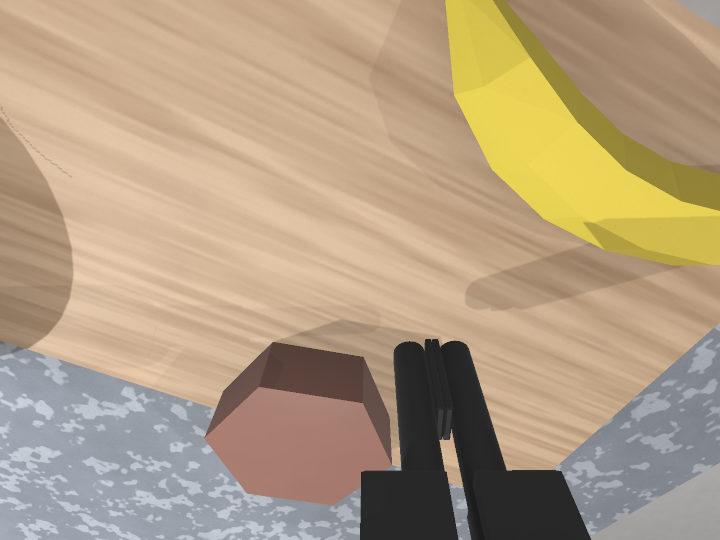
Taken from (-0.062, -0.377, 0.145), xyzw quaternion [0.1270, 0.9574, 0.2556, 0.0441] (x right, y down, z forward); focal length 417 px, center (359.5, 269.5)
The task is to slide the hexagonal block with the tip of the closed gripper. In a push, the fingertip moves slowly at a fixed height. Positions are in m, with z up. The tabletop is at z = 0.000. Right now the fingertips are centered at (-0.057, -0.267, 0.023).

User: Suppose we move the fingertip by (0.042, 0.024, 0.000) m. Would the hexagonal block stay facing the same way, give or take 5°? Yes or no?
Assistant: Yes
